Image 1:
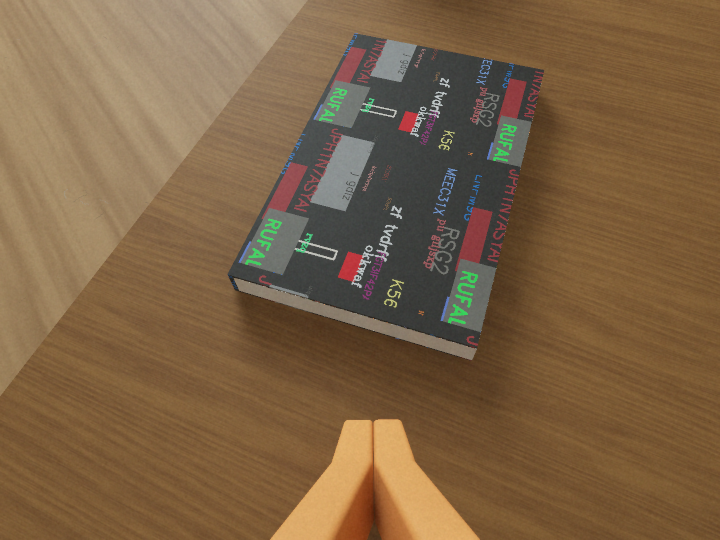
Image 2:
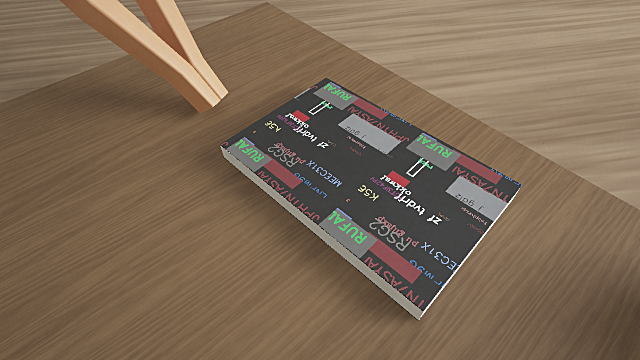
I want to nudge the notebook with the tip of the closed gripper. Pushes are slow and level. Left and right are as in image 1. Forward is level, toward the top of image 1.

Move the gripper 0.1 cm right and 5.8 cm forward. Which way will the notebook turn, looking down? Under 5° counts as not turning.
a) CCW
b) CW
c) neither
c

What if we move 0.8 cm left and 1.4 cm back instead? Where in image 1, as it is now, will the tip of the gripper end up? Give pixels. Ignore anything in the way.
(344, 499)
